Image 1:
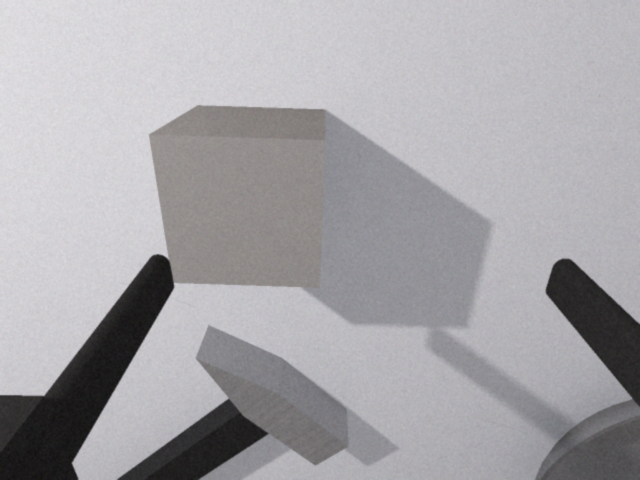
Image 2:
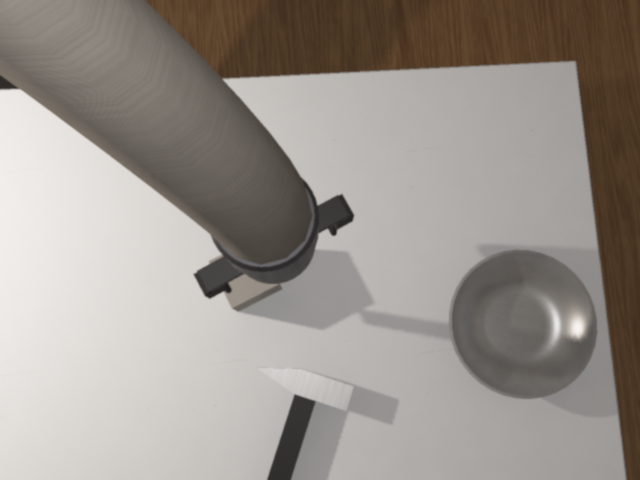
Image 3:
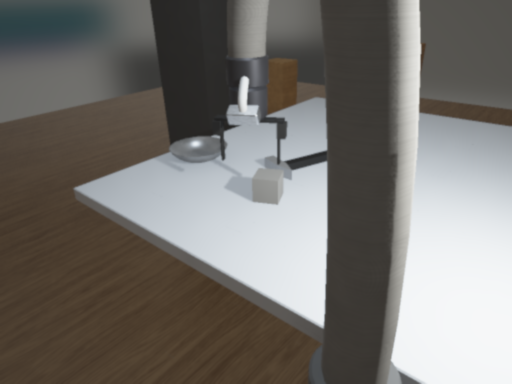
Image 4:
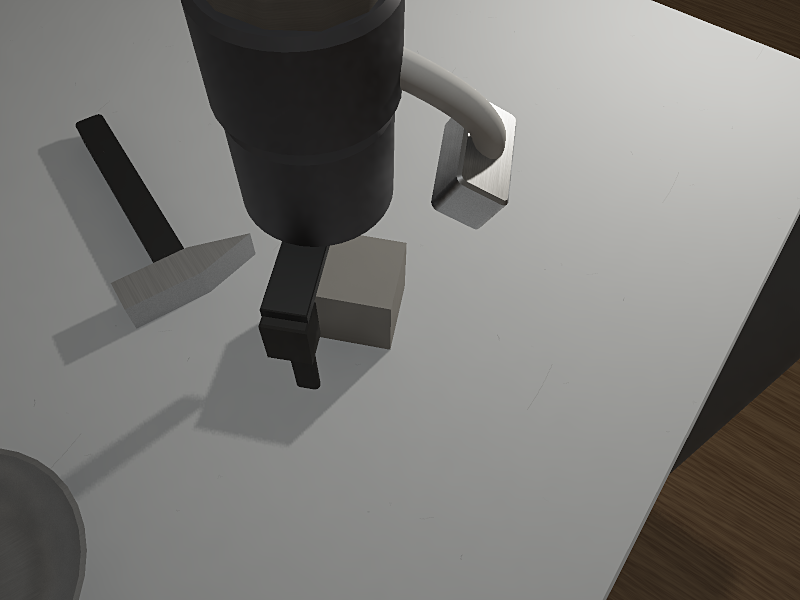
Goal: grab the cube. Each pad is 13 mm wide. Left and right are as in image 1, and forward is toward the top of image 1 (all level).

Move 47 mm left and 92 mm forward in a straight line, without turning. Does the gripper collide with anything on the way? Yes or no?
No
